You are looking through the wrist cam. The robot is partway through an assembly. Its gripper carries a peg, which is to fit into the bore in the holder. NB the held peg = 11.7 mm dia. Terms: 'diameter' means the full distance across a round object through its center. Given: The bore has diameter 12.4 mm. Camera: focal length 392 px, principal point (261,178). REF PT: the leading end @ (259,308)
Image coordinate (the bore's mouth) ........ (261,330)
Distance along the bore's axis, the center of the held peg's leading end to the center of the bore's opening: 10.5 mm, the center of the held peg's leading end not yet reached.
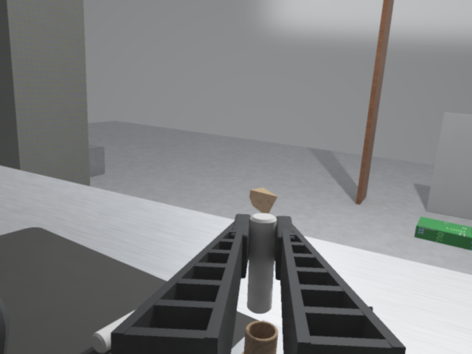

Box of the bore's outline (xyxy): [248, 322, 275, 338]
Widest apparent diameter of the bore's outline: 26 px
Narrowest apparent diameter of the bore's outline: 16 px
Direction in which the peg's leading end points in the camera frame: [-0.04, 0.98, 0.21]
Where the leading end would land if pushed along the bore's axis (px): (257,328)

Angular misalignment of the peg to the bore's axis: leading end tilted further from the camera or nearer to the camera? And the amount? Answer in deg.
2° nearer

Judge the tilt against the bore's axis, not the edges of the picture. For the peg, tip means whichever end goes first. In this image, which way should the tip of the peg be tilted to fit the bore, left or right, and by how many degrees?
Left, 2 degrees

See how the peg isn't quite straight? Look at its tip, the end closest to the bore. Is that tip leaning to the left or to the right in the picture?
Right

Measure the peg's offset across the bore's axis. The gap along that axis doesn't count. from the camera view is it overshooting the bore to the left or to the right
to the left

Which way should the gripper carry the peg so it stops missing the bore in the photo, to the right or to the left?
It should carry it to the right.

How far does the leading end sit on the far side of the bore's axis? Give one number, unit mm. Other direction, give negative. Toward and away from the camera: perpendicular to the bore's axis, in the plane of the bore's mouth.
0.9
